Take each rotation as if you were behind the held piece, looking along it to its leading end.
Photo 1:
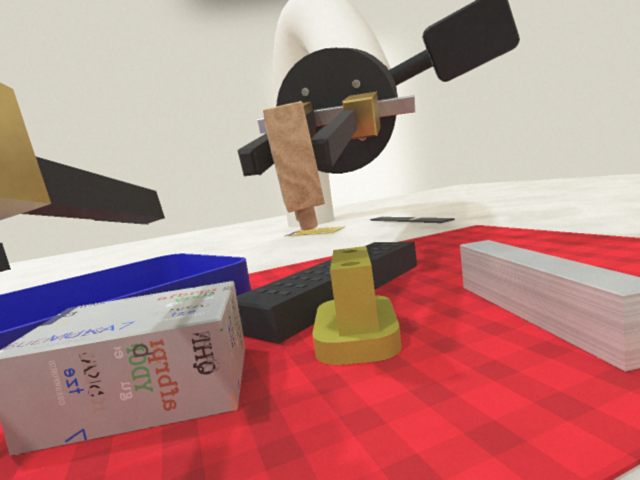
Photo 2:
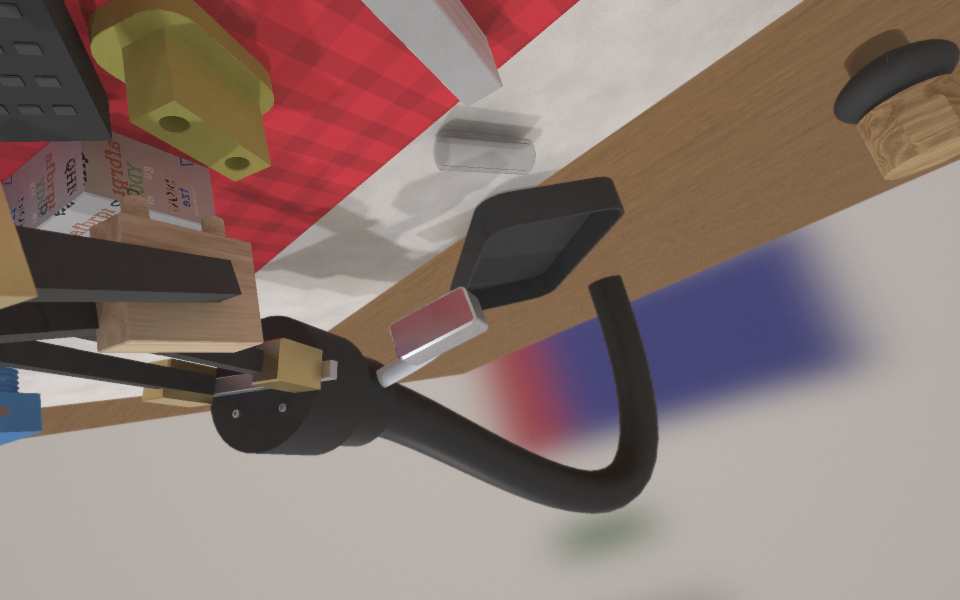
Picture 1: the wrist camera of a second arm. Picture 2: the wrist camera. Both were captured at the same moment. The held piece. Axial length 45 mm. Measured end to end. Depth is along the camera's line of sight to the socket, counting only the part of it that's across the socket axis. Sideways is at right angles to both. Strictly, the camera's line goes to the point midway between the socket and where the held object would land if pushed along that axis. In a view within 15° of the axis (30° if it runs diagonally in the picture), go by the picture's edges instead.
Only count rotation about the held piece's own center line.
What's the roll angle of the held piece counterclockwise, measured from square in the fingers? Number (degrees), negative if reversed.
21
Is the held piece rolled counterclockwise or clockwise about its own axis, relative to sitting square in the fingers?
Counterclockwise
